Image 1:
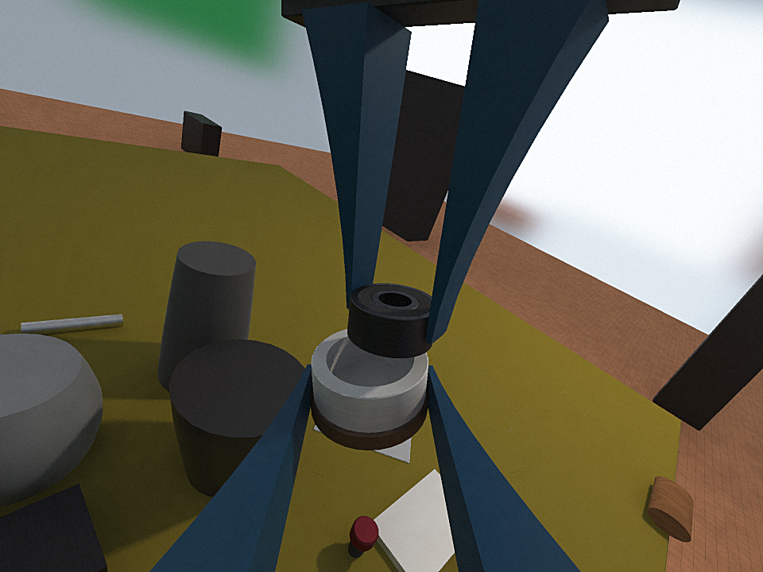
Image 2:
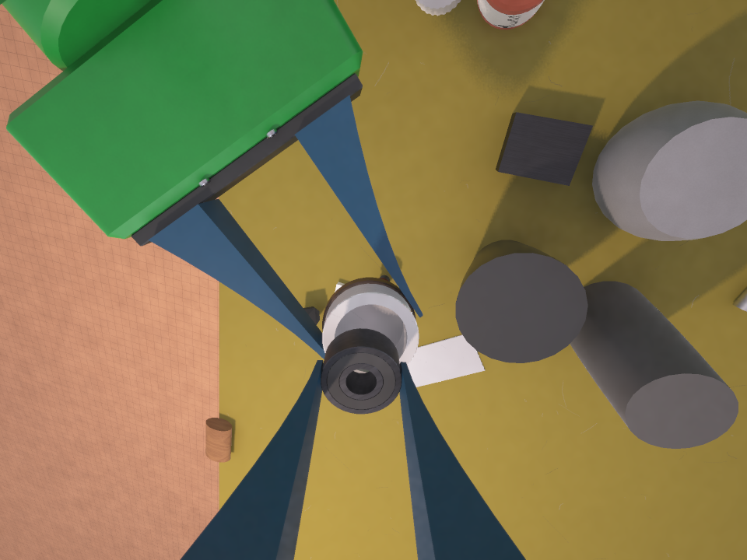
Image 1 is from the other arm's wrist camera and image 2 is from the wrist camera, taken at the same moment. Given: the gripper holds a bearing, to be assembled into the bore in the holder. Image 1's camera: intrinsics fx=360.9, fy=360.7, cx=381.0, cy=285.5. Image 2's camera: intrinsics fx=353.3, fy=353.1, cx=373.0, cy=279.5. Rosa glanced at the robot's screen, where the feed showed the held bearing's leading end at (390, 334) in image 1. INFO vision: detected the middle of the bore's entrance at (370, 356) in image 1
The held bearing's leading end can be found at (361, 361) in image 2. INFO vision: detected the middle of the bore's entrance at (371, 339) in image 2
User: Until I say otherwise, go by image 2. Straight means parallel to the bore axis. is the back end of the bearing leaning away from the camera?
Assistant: yes
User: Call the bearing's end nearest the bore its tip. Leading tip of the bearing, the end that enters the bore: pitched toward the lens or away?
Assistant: Toward the lens
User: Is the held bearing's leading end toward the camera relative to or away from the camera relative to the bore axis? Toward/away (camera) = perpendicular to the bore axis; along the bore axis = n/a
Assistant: Away
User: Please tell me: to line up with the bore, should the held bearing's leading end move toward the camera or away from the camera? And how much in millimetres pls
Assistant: Toward, 6.8 mm
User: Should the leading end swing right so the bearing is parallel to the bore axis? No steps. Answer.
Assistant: No
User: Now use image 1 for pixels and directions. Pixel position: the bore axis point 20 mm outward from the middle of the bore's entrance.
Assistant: (370, 312)
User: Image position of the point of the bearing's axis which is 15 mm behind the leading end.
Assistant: (395, 299)
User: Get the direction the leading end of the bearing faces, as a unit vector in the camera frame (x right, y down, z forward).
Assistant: [-0.12, 0.93, 0.36]
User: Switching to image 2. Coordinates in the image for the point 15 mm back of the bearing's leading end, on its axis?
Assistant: (361, 382)
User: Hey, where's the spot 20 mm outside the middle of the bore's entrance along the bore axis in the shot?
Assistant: (373, 358)
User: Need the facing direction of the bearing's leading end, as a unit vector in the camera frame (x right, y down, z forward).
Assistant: [-0.01, -0.36, 0.93]
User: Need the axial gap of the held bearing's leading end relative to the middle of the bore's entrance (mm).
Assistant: 8.3 mm
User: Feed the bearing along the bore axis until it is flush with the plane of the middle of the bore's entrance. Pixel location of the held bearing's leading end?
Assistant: (361, 353)
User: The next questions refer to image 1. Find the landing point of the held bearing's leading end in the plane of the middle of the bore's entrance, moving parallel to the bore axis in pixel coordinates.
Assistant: (389, 351)
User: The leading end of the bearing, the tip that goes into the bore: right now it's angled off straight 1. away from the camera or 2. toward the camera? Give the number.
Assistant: 2
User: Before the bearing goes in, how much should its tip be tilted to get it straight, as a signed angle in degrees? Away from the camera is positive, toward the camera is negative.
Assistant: +4.8°
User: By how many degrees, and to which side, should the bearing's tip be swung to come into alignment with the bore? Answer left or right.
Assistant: 5.4 degrees, right
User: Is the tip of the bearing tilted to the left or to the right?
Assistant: The tip is tilted to the left.
